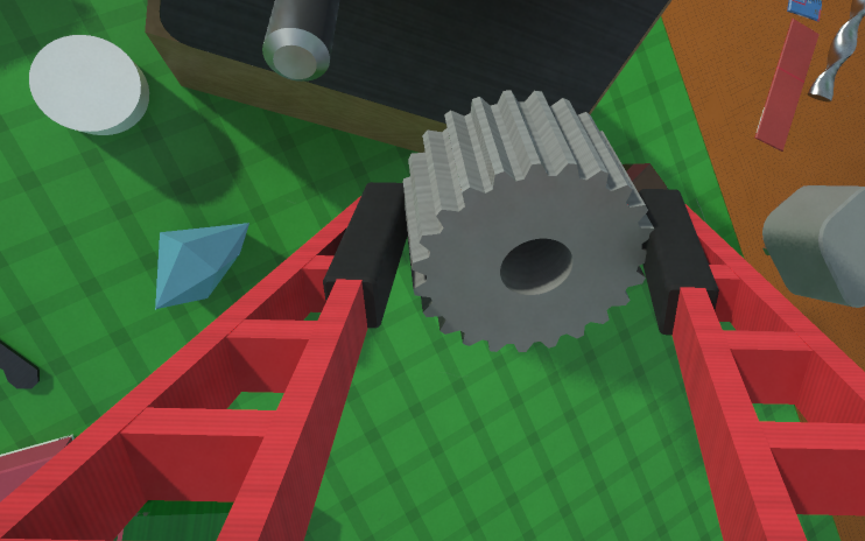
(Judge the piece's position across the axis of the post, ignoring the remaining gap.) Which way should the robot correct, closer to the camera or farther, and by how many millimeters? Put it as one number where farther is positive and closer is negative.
-13.5 mm
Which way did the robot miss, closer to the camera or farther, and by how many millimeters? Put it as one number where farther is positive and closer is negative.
+13.5 mm
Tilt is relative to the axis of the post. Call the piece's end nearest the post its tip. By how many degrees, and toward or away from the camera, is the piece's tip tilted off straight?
13 degrees, away from the camera.
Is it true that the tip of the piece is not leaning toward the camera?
Yes
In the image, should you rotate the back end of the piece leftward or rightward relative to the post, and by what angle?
Leftward, 5°
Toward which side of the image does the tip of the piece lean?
Left
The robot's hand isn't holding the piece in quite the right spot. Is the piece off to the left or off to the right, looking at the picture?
It's off to the right.
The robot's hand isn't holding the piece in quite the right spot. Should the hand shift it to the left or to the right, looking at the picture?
It should shift it to the left.
